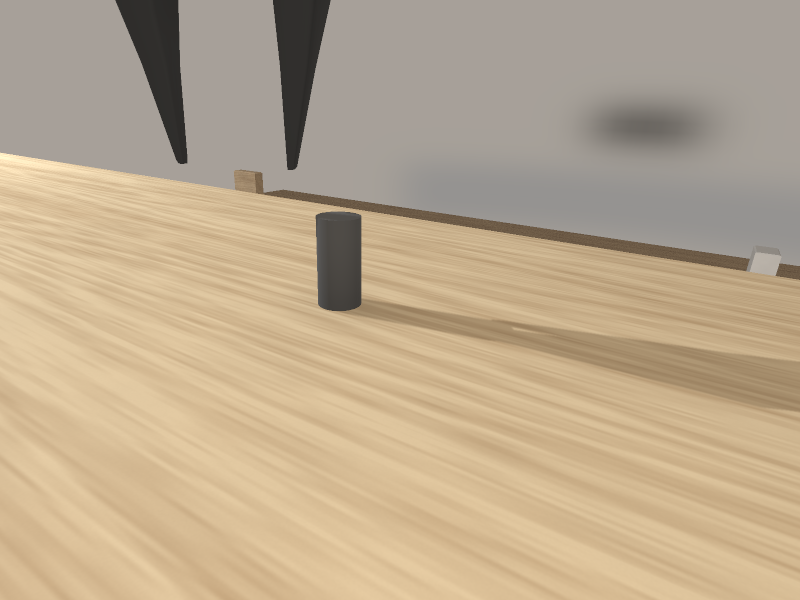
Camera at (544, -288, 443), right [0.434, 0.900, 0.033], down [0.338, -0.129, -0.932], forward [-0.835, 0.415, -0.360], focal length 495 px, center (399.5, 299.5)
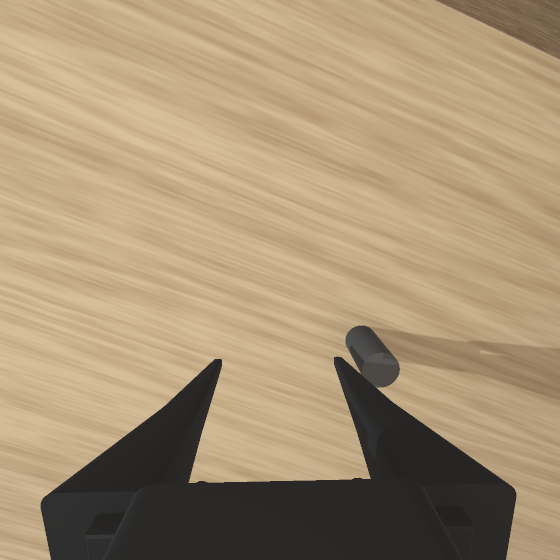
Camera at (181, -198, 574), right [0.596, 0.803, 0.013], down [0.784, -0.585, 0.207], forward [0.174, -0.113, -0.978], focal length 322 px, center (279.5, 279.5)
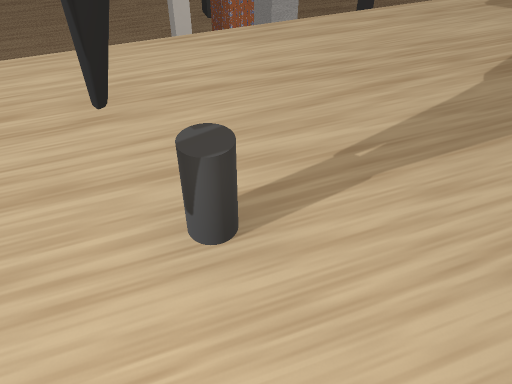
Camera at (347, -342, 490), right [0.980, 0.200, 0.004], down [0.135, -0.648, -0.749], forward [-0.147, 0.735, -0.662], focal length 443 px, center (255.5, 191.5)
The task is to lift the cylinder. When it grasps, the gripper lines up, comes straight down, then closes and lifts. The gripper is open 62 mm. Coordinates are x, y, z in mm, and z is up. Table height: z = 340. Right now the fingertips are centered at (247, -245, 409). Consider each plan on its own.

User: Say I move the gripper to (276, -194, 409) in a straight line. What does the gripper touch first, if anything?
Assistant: Nothing

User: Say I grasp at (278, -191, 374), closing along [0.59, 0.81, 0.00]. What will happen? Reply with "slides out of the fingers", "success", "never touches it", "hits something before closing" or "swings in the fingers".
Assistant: never touches it

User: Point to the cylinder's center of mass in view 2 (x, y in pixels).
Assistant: (369, 353)

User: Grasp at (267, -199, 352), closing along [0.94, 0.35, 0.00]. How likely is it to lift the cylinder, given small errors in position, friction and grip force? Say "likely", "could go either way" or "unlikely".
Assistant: unlikely

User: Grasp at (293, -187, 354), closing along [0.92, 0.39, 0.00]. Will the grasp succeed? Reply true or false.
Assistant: false

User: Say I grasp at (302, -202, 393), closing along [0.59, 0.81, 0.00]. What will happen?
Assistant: The fingers miss it, and close on air.

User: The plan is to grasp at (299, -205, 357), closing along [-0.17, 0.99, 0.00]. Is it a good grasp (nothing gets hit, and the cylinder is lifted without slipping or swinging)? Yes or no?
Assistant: Yes

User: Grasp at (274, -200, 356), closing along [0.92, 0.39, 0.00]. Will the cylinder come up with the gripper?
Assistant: No.

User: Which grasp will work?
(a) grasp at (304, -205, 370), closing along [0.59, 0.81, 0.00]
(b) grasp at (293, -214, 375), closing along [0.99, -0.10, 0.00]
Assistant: (a)
